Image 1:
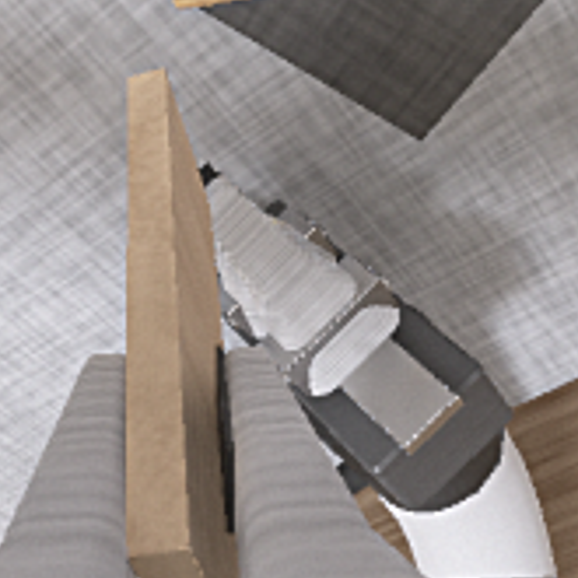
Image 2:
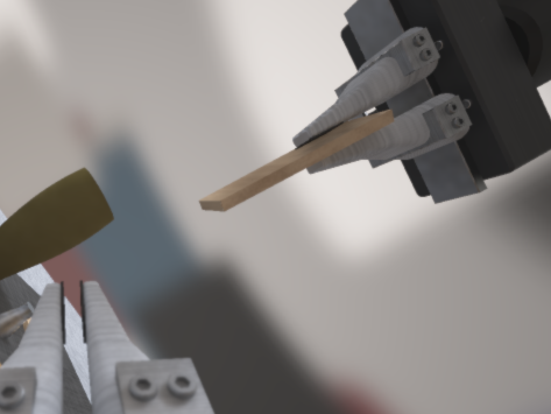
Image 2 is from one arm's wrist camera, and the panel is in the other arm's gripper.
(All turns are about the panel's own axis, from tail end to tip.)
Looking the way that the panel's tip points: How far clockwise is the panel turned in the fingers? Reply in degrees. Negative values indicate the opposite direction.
-15

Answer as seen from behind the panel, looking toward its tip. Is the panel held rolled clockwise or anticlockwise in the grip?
Anticlockwise

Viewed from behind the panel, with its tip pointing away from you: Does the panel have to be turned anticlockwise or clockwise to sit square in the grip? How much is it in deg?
15 degrees clockwise

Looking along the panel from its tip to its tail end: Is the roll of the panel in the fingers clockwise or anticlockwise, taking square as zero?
Clockwise
